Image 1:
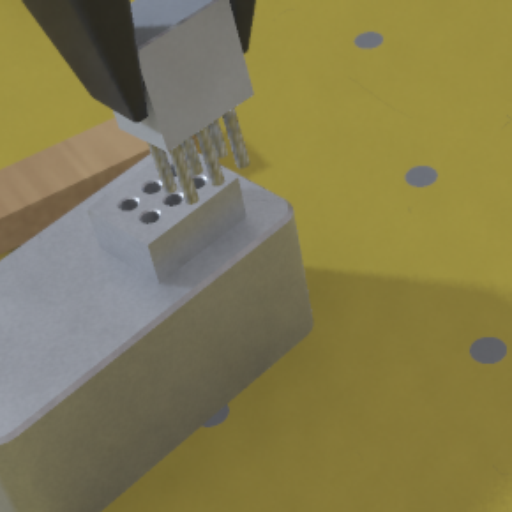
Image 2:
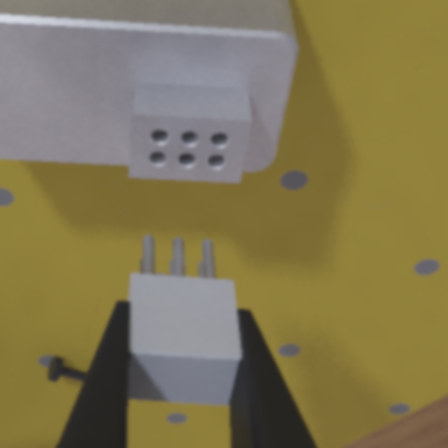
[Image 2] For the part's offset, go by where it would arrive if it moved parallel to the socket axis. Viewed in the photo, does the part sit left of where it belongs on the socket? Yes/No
Yes
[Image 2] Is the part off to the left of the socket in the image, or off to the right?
It's off to the left.
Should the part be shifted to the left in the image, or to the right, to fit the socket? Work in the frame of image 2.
It should be shifted to the right.
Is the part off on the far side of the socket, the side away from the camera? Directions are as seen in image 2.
Yes
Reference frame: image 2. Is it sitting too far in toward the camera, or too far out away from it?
Too far out away from it
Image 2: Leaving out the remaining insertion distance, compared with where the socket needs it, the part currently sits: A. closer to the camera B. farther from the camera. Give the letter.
B
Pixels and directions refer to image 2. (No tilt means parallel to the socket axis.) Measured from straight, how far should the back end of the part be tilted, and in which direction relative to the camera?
6°, away from the camera
